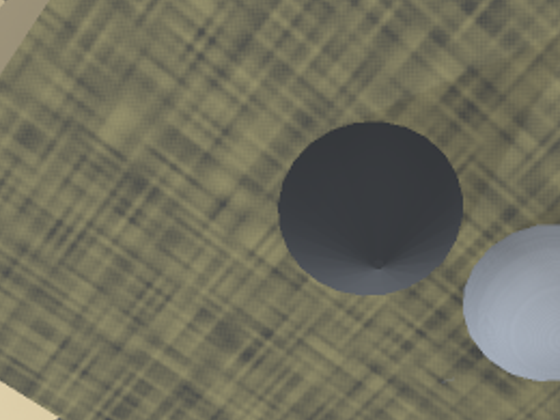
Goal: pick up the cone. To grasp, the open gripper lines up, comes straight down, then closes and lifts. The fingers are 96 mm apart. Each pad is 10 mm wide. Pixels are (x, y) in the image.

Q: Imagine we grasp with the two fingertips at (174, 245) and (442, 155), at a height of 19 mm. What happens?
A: A finger catches its edge, and pushes it aside.
